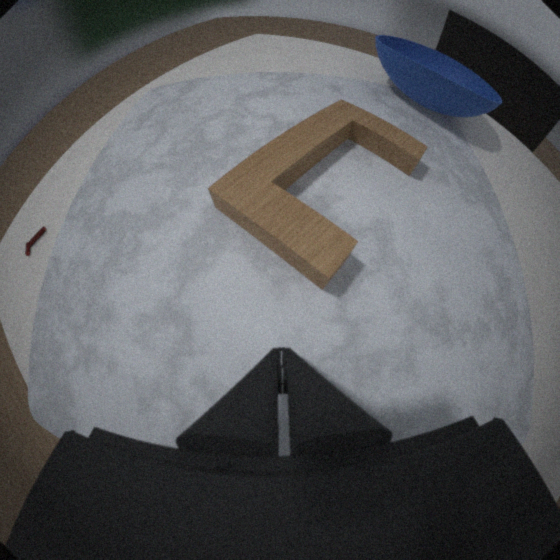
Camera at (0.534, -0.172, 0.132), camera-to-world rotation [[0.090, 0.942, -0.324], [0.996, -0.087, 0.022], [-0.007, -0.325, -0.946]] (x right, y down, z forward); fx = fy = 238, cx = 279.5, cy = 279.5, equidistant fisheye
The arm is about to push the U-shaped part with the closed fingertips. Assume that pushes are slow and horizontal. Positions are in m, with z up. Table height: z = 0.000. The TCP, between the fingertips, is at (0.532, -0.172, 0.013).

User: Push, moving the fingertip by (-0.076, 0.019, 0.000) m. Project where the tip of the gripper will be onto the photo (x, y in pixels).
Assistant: (301, 219)

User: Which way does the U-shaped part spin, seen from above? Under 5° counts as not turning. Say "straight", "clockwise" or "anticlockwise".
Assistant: straight
